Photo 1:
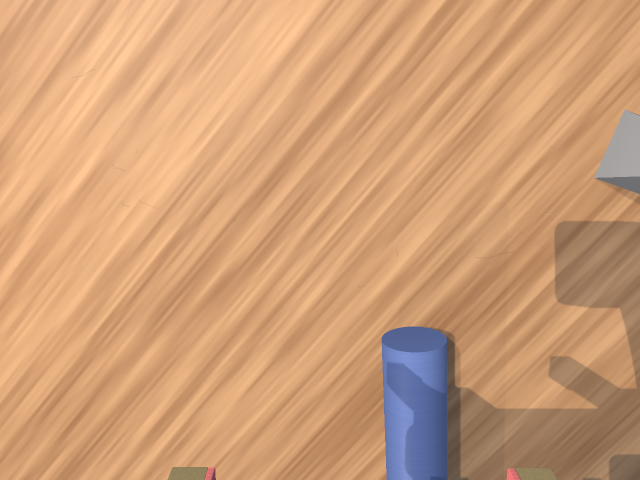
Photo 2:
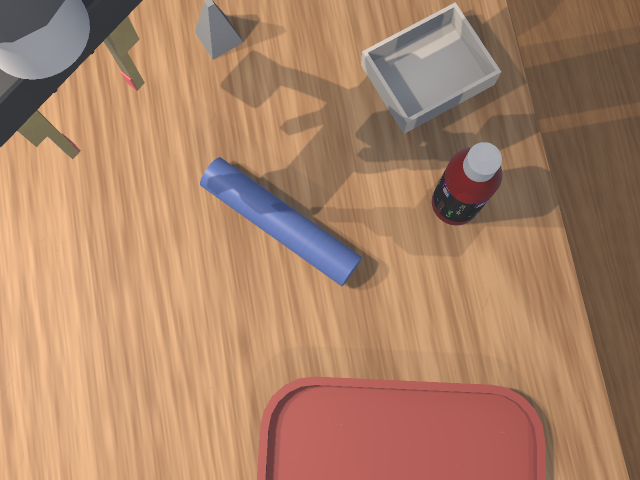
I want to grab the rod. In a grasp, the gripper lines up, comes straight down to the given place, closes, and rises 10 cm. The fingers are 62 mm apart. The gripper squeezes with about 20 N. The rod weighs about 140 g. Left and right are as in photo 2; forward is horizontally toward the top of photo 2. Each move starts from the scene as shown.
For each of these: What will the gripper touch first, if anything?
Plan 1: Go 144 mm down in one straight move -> Nothing
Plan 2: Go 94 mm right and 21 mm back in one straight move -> Nothing
